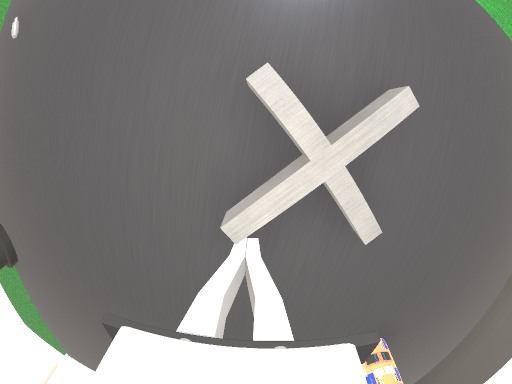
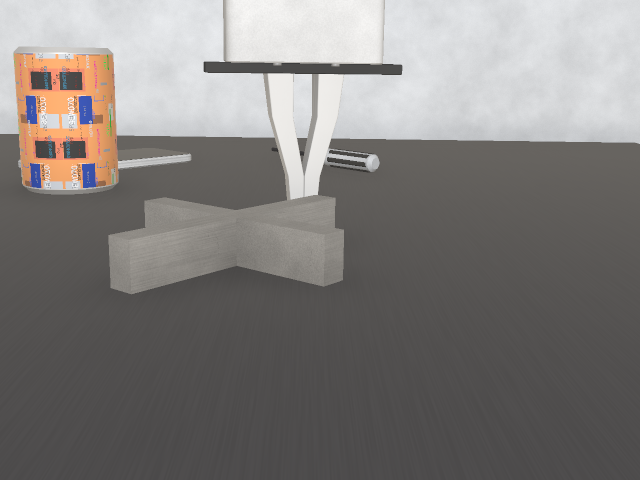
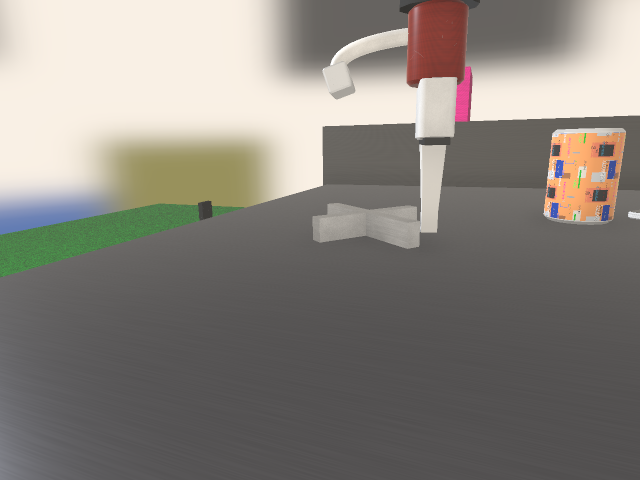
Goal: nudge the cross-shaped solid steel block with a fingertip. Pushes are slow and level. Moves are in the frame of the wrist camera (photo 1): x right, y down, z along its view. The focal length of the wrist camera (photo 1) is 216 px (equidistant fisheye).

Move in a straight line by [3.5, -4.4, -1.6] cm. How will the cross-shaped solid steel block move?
It slides, and turns clockwise by about 15° (seen from above).

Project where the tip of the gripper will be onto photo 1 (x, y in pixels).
[302, 183]
